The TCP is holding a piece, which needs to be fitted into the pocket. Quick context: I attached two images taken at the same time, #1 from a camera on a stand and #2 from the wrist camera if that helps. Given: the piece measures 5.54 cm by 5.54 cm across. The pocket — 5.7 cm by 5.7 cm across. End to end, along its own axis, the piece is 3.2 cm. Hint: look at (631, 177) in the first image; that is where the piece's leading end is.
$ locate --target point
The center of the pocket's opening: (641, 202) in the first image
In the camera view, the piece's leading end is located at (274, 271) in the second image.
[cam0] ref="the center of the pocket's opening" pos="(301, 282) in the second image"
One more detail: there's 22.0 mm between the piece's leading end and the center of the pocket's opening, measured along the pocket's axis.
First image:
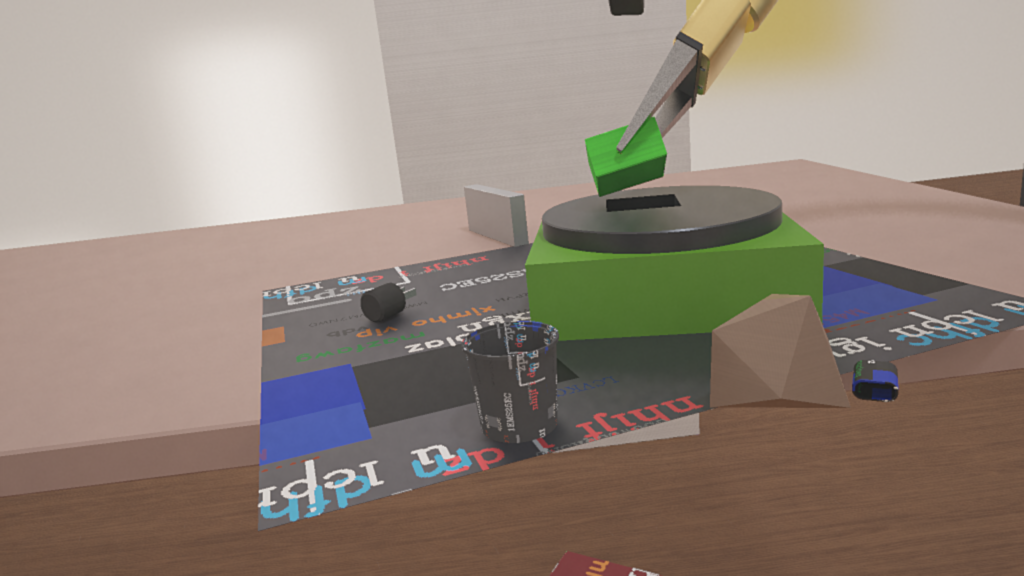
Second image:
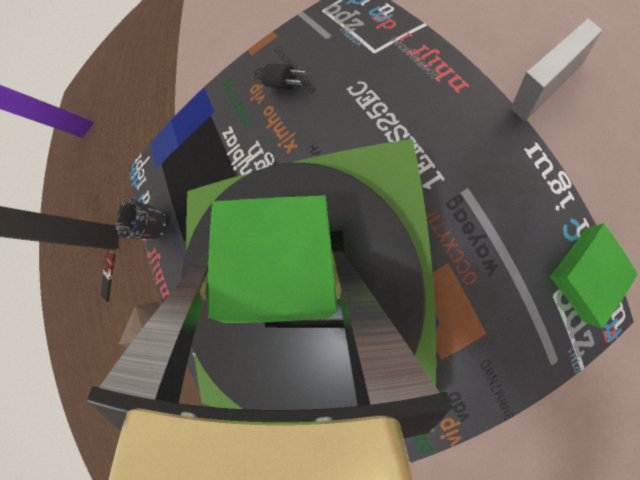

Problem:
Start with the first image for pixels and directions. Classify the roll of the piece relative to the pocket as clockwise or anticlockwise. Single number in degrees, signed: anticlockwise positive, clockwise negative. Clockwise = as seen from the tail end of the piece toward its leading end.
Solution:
3
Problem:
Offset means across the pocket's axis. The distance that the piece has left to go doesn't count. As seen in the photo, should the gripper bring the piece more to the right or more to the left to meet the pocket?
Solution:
It should bring it more to the right.
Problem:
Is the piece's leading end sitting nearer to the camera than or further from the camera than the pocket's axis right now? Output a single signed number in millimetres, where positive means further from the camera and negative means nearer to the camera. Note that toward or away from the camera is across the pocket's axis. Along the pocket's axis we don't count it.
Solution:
-6.3
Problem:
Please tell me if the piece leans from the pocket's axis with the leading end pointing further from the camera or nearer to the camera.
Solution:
nearer
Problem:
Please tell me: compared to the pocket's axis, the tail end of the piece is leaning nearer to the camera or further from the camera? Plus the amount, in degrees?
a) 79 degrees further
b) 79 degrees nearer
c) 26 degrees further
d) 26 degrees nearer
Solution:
c
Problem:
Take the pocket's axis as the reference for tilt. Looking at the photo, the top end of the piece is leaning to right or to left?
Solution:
left
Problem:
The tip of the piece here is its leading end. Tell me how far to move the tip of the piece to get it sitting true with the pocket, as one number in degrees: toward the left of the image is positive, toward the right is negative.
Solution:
14°
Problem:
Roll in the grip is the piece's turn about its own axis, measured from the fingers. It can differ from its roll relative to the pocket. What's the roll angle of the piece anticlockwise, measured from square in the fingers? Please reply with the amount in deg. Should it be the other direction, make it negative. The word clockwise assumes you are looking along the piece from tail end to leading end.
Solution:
3
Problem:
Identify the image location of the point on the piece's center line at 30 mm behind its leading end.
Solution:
(620, 142)
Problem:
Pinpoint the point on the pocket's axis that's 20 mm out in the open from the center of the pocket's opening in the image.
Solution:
(640, 177)
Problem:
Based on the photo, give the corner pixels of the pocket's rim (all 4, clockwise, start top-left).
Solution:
(605, 199), (674, 193), (681, 206), (606, 212)
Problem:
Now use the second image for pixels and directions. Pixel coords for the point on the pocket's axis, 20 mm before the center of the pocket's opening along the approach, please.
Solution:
(286, 283)
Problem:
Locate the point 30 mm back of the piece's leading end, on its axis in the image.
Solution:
(269, 253)
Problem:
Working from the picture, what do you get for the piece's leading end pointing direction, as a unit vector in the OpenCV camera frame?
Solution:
[-0.07, 0.36, 0.93]
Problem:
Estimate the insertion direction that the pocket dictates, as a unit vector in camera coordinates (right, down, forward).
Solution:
[0.35, 0.09, 0.93]
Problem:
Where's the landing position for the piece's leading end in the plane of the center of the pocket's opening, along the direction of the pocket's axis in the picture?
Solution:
(291, 271)
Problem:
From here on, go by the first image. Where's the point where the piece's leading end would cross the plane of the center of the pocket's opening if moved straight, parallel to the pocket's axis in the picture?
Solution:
(633, 204)
